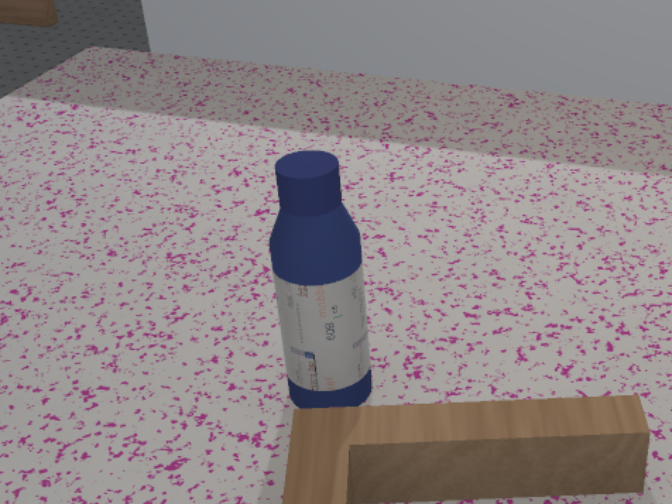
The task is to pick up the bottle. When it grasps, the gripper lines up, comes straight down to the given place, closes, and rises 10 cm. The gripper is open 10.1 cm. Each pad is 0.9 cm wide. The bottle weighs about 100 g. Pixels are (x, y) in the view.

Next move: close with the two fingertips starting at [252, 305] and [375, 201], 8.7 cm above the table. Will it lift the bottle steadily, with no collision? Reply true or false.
true
